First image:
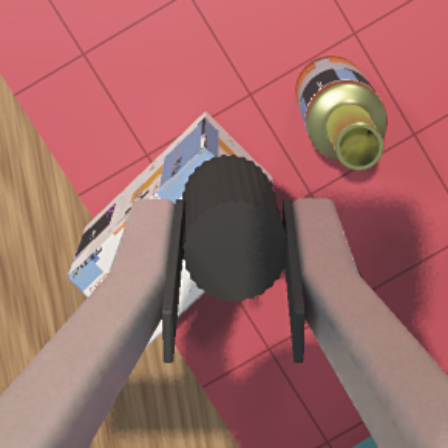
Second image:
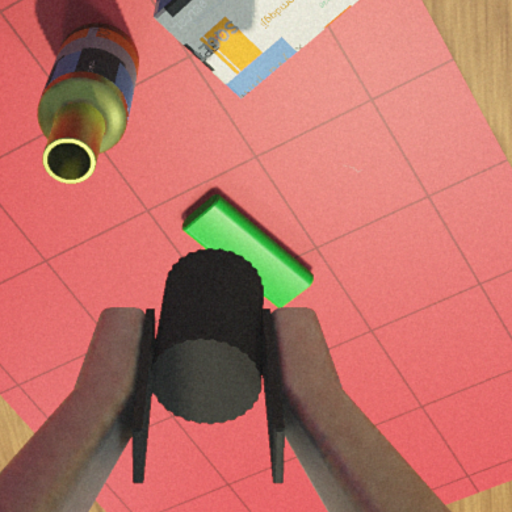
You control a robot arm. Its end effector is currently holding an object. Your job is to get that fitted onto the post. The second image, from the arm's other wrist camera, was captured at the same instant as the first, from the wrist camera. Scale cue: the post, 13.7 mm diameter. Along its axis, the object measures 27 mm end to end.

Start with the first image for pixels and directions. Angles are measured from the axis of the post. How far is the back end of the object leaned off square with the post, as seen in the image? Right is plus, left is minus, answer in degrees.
3°
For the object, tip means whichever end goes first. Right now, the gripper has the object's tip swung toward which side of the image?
Left
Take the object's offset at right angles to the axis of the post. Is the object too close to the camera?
Yes.
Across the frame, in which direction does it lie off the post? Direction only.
left
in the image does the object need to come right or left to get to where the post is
right
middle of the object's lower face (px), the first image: (227, 198)
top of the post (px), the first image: (359, 147)
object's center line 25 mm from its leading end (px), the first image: (235, 248)
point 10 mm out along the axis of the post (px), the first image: (365, 159)
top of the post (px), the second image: (69, 161)
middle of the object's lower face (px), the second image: (214, 288)
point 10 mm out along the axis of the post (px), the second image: (62, 183)
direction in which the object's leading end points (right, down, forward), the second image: [0.07, -0.41, 0.91]
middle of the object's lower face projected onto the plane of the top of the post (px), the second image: (216, 173)
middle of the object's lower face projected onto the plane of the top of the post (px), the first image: (225, 136)
